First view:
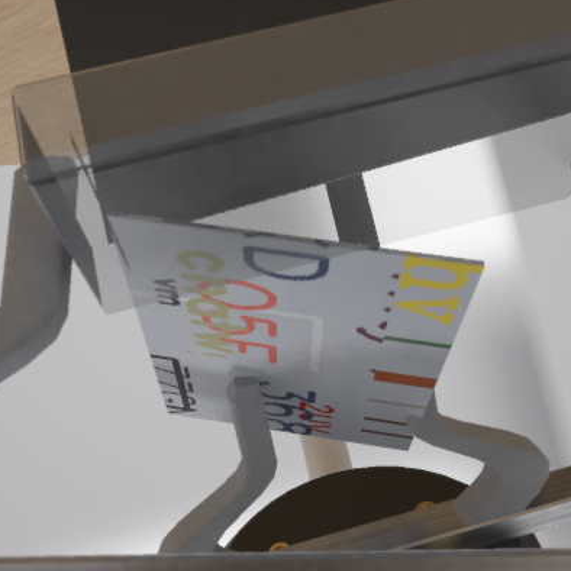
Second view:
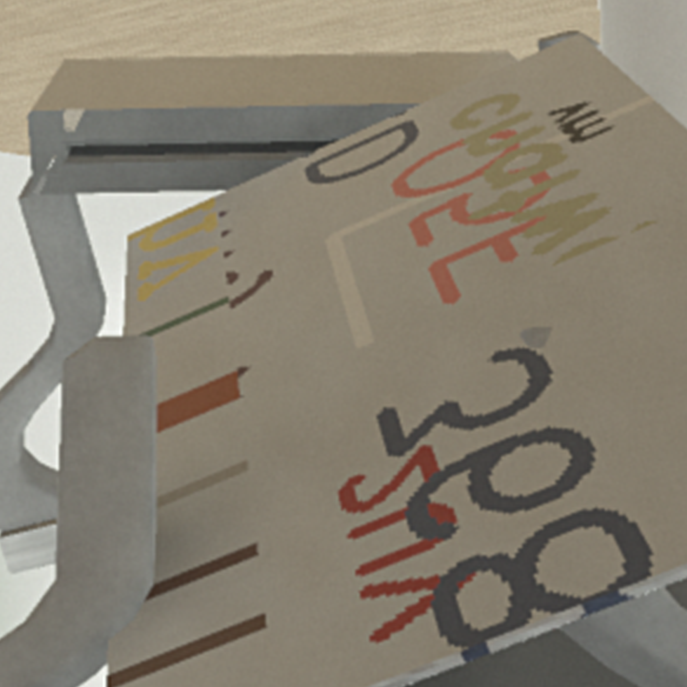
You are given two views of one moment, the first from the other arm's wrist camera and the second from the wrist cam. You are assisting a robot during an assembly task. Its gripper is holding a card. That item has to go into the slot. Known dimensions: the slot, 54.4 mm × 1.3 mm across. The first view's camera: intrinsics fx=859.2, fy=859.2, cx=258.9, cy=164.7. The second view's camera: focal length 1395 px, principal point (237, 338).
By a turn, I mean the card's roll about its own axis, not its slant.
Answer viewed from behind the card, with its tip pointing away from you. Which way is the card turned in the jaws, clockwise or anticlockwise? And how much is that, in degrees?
23° anticlockwise
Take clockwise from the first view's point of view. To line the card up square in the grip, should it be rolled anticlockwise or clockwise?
Anticlockwise
